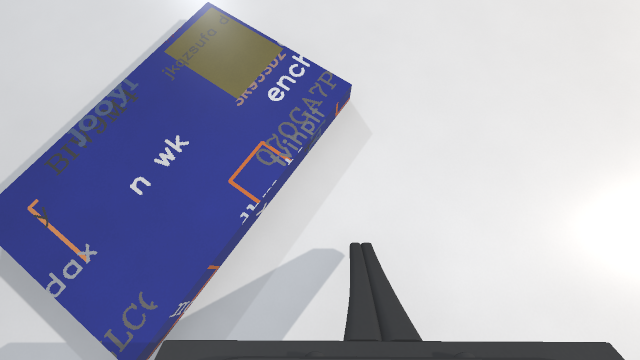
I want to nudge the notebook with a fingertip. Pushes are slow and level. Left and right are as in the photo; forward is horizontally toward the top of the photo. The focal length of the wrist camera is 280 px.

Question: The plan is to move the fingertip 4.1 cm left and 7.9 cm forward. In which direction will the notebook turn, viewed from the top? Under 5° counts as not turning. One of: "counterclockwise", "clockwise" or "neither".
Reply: counterclockwise
